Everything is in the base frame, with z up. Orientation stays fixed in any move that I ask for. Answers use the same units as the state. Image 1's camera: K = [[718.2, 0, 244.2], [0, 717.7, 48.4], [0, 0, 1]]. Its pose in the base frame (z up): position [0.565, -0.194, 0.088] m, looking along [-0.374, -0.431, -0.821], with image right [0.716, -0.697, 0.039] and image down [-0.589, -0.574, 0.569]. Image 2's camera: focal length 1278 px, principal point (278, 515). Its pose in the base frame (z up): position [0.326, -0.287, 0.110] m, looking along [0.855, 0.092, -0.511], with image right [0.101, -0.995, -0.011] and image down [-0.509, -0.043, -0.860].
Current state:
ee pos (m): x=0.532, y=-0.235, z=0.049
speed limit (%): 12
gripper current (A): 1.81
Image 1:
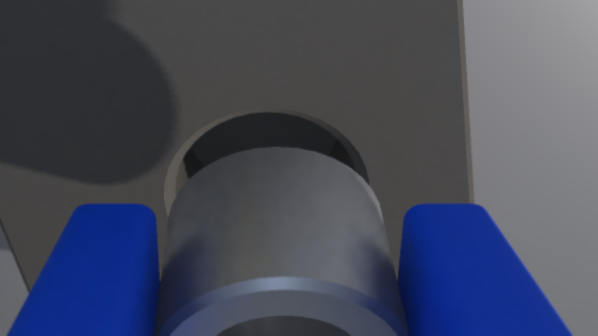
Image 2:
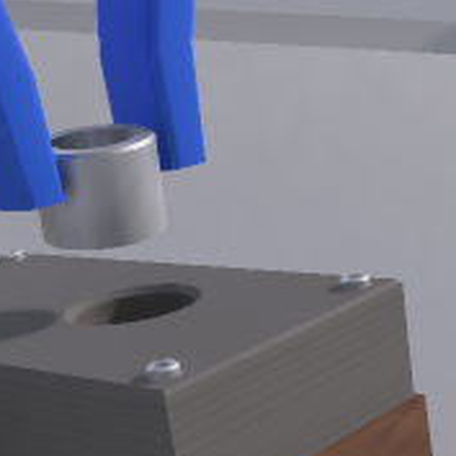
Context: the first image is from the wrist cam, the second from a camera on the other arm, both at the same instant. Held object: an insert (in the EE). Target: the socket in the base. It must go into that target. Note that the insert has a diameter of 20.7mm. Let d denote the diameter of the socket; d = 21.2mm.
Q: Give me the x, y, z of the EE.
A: x=0.532, y=-0.235, z=0.049
